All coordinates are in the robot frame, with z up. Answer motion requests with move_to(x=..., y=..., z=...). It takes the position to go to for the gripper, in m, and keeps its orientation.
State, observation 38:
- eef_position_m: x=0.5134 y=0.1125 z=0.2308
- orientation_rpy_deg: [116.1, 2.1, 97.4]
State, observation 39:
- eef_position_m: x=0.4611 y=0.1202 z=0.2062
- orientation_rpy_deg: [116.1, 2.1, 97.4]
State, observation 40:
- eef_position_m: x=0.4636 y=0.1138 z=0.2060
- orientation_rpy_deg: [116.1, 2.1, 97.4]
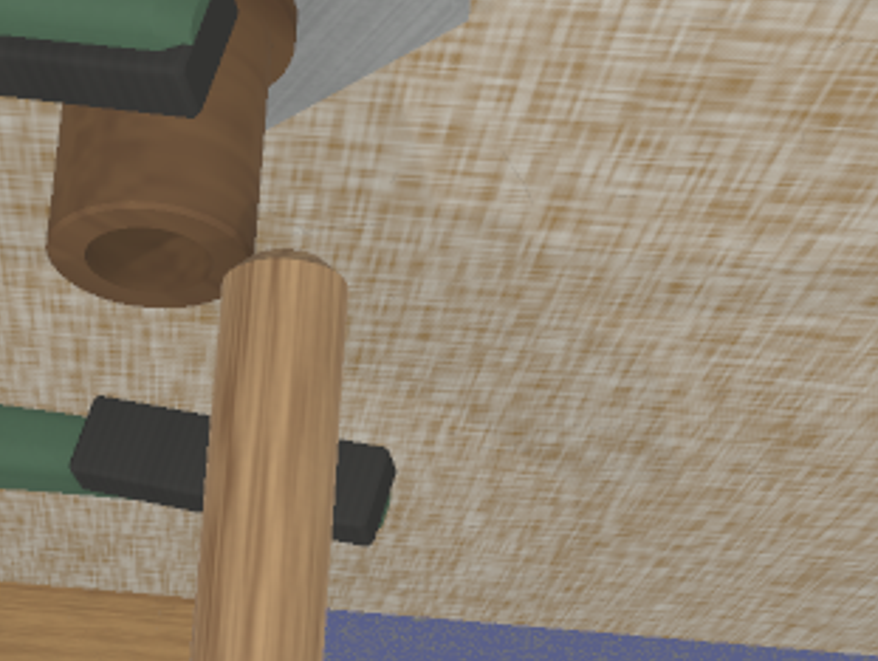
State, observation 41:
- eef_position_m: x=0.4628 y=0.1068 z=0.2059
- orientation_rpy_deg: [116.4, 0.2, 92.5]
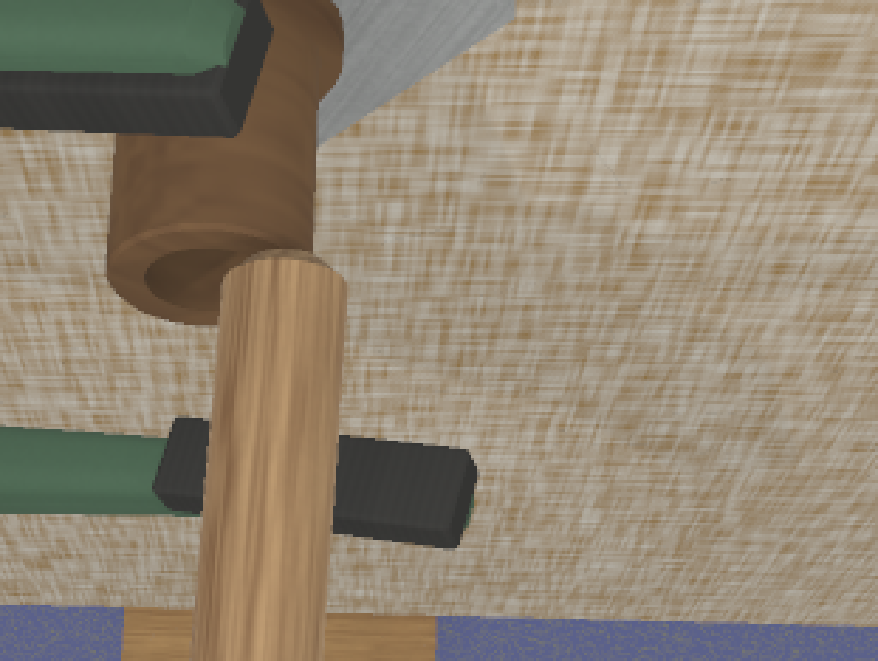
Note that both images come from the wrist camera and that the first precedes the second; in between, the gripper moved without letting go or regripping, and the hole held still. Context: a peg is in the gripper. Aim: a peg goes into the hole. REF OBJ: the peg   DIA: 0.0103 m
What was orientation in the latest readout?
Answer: [116.4, 0.2, 92.5]
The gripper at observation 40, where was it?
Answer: x=0.4636 y=0.1138 z=0.2060
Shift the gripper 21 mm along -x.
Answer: move_to(x=0.4418, y=0.1068, z=0.2059)
